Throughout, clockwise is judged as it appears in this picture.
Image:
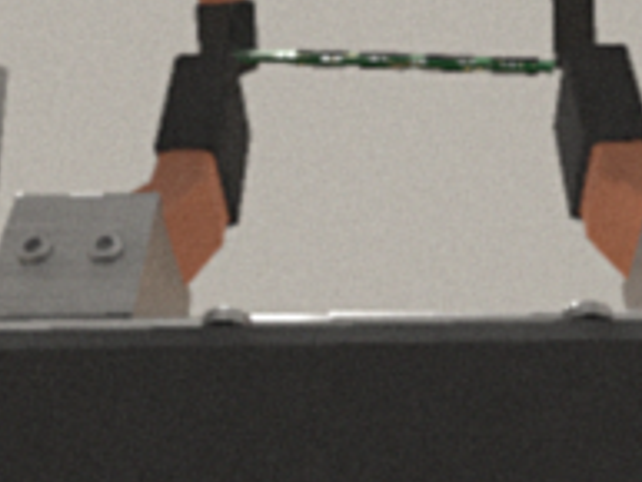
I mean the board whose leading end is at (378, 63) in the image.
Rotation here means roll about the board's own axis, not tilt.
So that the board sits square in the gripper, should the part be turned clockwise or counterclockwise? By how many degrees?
Counterclockwise, 4°
